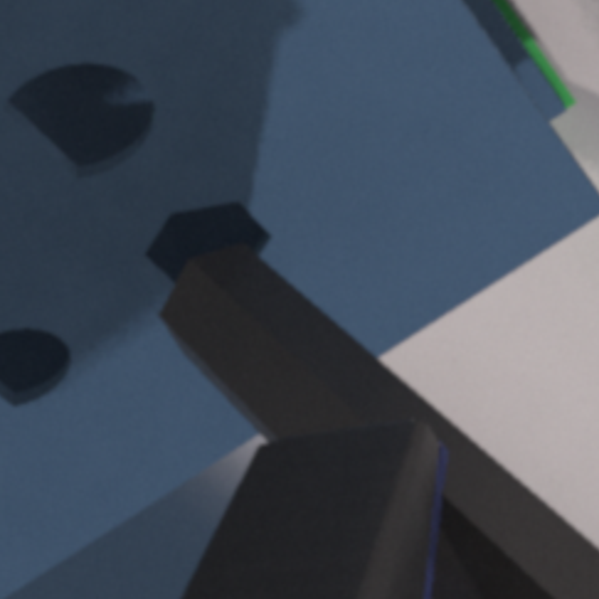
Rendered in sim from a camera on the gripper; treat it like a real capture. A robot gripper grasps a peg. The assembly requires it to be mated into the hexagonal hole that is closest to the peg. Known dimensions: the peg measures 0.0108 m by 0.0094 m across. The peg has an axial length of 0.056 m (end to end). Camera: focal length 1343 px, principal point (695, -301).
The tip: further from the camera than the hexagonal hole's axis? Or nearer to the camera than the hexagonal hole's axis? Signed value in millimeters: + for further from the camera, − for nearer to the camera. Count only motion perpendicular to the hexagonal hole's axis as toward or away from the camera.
-0.2

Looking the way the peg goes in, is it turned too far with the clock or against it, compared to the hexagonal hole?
With it

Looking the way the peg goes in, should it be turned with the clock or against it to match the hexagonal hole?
Against it

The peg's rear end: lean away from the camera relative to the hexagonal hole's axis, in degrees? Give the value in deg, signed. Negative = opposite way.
-14

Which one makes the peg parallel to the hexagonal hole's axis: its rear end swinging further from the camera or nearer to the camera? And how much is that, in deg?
14 deg further

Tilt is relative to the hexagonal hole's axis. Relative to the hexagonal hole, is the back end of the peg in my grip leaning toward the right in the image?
Yes

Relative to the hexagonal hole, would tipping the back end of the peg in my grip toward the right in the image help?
No
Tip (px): (213, 297)
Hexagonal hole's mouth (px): (207, 249)
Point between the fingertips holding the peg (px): (389, 494)
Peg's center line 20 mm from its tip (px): (320, 399)
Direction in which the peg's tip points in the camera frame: [-0.71, -0.13, 0.69]
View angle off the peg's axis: 39 deg
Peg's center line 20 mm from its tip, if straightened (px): (227, 482)
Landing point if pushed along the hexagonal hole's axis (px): (209, 247)
